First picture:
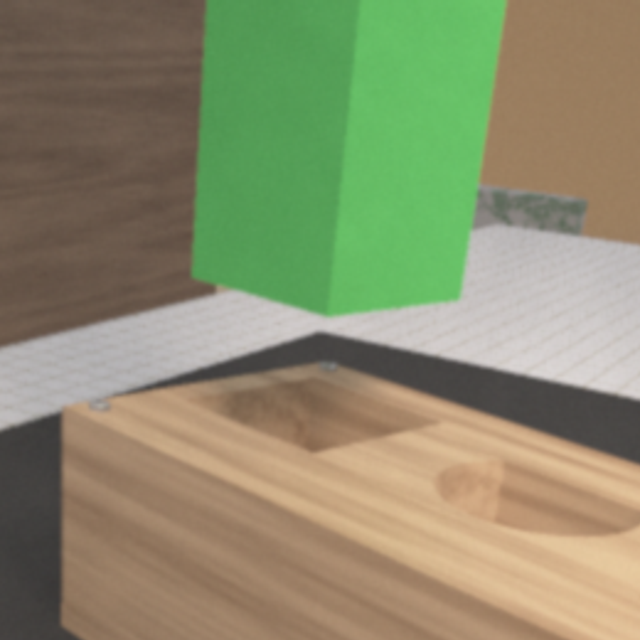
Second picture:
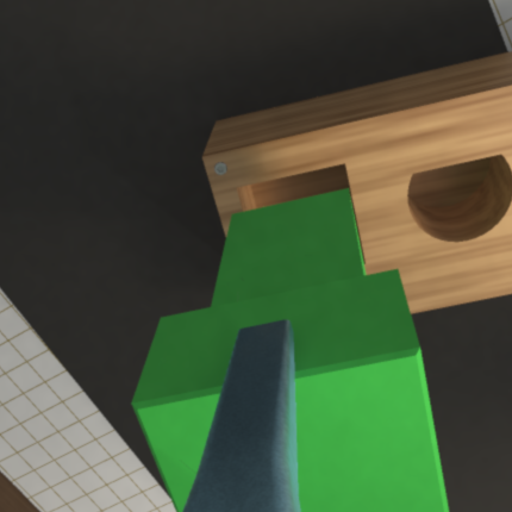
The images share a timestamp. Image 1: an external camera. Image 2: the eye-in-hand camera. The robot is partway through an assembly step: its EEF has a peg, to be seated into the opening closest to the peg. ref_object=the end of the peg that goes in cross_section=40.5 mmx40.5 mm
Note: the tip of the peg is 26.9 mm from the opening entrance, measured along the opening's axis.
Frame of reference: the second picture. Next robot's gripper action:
It's lined up and straight, so slide it straight in.
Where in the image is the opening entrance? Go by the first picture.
(313, 411)
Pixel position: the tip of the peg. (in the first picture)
(325, 289)
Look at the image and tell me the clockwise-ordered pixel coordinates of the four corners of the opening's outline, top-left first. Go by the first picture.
(182, 400), (313, 377), (444, 422), (313, 453)
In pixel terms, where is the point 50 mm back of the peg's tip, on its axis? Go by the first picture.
(352, 28)
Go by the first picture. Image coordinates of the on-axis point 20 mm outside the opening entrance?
(322, 321)
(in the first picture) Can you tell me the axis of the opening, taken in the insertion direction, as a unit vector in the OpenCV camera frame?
[-0.07, 0.90, 0.43]
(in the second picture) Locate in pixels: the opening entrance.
(302, 227)
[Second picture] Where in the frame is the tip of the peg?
(302, 255)
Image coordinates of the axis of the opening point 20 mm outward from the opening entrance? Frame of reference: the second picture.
(303, 247)
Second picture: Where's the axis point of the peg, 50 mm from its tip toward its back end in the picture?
(303, 323)
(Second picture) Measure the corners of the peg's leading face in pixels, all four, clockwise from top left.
(231, 214), (348, 188), (370, 294), (261, 316)
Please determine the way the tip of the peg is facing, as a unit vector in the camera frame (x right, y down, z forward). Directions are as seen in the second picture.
[0.00, -0.49, 0.87]
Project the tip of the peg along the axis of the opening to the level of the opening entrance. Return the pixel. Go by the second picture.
(302, 226)
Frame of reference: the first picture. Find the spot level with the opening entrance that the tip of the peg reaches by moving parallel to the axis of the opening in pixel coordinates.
(313, 411)
